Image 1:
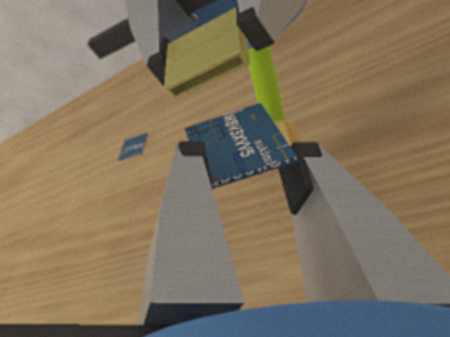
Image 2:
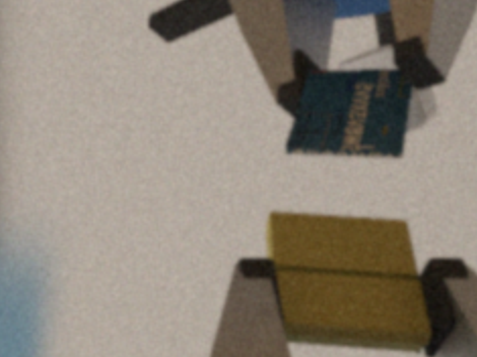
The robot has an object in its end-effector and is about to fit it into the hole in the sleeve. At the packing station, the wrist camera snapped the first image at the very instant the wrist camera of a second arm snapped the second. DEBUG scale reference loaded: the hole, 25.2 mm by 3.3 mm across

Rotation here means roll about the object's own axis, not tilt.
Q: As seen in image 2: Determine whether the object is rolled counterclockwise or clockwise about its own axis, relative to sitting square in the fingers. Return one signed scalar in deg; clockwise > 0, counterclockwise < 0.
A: 23

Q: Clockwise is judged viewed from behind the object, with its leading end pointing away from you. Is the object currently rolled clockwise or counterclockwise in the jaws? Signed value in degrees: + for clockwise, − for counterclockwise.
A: -23

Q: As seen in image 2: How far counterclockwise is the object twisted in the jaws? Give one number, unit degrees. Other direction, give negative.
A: -23

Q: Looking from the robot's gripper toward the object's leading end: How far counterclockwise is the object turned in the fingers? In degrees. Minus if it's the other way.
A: 23

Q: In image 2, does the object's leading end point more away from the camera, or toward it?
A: Toward
